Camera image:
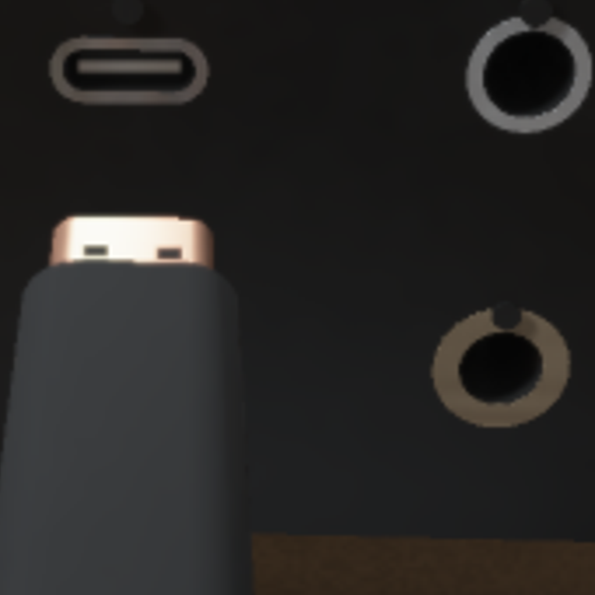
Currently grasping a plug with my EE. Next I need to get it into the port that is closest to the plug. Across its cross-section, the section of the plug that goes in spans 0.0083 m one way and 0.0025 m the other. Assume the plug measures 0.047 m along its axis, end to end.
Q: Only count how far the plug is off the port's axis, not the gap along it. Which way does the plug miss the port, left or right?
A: right
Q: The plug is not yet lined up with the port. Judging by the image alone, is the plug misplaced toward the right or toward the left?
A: Toward the right
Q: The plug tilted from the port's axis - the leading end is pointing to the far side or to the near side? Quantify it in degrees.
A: 8 degrees to the near side
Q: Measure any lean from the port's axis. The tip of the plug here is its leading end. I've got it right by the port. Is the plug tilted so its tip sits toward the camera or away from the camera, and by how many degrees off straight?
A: Tip toward the camera, 8°
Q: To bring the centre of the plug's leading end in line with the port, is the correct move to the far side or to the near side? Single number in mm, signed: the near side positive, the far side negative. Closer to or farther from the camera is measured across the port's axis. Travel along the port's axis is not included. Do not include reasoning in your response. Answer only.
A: +0.8
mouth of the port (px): (129, 70)
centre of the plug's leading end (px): (133, 236)
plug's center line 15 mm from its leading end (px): (126, 419)
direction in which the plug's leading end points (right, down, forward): [0.01, -0.57, 0.82]
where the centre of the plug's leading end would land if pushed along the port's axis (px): (156, 87)
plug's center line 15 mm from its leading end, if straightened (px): (111, 377)
